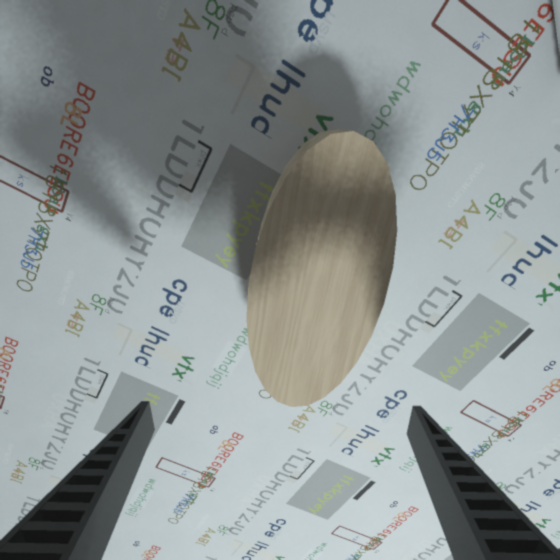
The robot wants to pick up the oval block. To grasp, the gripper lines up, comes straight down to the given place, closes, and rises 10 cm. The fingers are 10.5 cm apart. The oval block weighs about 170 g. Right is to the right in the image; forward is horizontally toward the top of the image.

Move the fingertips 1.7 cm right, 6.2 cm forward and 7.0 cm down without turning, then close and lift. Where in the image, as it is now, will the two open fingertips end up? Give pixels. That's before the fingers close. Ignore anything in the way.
(214, 223) and (416, 225)

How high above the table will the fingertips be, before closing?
0.8 cm

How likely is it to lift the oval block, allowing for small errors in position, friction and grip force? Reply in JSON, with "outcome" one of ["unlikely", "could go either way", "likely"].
{"outcome": "likely"}
